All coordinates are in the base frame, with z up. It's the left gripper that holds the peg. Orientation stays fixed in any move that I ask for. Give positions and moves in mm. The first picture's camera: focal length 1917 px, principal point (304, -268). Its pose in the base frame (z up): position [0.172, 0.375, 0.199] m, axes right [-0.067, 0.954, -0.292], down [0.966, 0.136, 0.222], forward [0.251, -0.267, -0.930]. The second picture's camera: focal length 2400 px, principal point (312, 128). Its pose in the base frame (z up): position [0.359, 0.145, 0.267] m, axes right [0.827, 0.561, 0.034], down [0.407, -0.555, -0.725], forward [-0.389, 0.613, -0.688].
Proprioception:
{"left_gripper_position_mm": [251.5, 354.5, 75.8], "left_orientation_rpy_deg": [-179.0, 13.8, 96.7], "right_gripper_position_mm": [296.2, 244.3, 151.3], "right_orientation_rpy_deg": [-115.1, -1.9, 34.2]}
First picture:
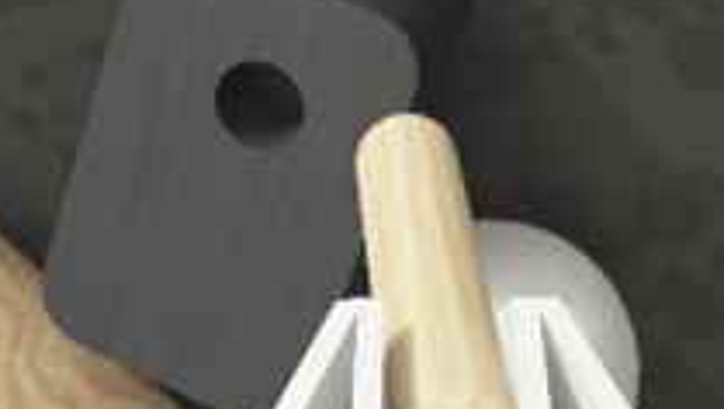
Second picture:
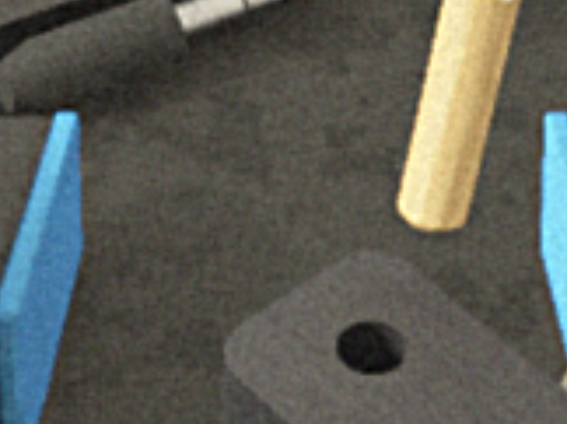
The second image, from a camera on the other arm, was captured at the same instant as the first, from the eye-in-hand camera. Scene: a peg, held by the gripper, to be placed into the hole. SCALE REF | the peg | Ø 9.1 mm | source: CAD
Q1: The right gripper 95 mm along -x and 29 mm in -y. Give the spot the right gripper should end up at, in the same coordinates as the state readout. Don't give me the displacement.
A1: [201.2, 215.3, 151.3]
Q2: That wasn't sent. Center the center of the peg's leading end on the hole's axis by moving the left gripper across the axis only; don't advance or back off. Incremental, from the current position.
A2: [2.2, -17.0, 0.0]
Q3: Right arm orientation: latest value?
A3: [-115.1, -1.9, 34.2]
